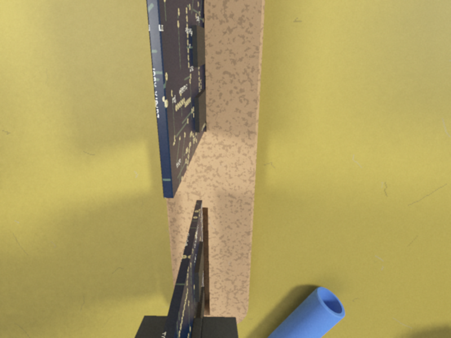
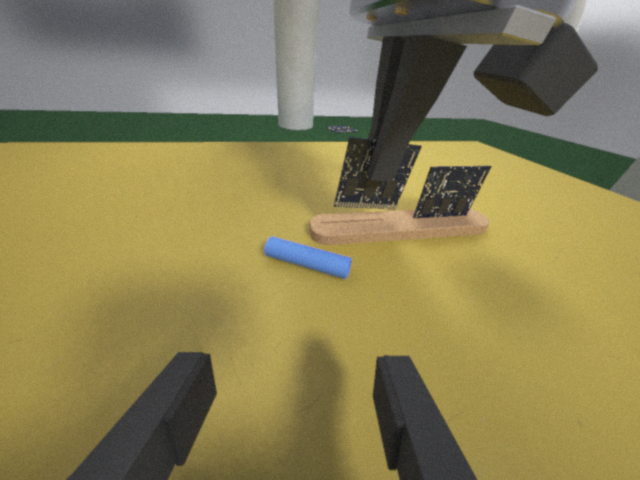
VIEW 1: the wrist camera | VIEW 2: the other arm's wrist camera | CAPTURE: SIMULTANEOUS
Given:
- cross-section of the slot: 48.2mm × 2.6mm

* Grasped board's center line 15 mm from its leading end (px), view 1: [195, 306]
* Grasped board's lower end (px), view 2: [365, 207]
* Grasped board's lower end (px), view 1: [200, 270]
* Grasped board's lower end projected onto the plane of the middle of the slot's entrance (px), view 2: [362, 220]
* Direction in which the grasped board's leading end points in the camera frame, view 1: [0.01, -0.31, 0.95]
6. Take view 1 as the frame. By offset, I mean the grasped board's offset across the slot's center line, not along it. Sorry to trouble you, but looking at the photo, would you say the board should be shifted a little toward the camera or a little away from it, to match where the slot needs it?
away
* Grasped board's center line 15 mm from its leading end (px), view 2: [371, 188]
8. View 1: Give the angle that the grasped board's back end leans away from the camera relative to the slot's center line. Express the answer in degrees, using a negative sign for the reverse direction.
-6
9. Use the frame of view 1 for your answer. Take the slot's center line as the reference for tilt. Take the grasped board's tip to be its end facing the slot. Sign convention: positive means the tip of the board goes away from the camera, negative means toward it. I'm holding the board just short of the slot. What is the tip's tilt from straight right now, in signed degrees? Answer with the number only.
6
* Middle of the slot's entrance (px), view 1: [205, 266]
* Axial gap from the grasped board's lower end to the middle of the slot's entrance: 0.011 m
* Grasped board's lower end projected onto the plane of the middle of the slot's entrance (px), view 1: [205, 247]
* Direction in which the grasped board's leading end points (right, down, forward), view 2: [-0.16, 0.76, 0.63]
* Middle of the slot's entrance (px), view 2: [352, 221]
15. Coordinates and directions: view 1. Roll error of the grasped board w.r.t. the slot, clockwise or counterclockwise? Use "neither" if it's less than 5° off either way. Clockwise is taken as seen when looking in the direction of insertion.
neither
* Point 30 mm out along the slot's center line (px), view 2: [358, 182]
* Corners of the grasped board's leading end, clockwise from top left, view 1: [196, 200], [202, 201], [204, 329], [199, 329]
